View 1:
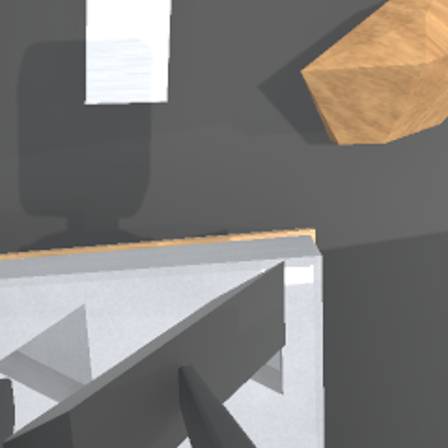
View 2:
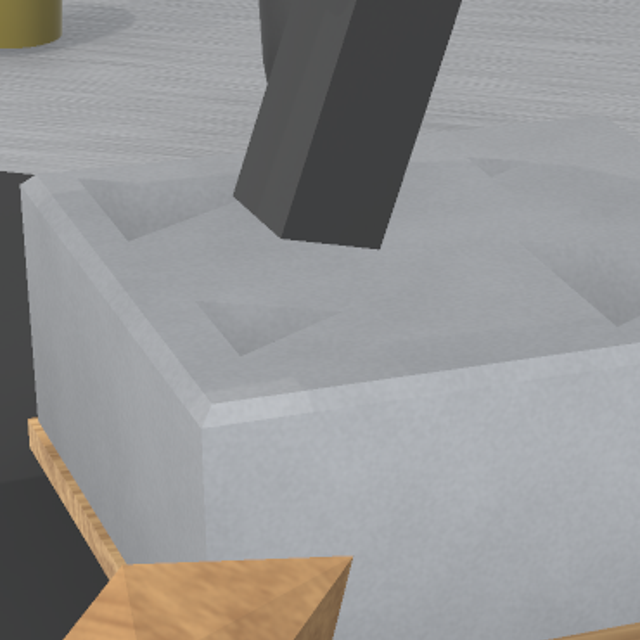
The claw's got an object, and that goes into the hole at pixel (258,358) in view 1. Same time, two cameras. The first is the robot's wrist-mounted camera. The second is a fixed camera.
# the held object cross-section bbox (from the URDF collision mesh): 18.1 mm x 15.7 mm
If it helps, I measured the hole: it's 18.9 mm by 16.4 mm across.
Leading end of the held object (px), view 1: [259, 302]
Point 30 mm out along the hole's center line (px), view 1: [259, 400]
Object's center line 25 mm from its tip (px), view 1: [211, 339]
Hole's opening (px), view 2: [259, 322]
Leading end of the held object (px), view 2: [298, 228]
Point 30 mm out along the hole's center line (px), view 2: [252, 84]
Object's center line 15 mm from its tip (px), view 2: [338, 101]
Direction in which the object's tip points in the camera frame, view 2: [-0.33, 0.90, 0.27]
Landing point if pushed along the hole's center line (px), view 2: [301, 378]
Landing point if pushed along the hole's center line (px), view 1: [259, 285]

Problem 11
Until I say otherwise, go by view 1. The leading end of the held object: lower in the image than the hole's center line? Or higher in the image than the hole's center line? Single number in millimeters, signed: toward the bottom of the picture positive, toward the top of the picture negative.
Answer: -17.9

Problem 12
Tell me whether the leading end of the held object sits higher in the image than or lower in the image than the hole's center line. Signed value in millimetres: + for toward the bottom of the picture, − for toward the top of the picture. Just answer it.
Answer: -17.9

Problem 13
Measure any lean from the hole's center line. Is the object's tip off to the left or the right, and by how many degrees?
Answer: The right, 20°

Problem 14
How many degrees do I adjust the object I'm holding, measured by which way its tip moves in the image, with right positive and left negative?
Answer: -20°

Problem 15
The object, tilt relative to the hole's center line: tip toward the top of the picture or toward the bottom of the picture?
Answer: Up

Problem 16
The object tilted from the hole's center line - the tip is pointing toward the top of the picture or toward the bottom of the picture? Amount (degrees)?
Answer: 6° up

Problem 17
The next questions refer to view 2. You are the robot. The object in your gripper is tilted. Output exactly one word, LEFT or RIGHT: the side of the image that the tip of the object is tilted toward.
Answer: LEFT

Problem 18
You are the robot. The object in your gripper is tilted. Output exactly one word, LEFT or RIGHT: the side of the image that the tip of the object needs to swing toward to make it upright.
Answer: RIGHT
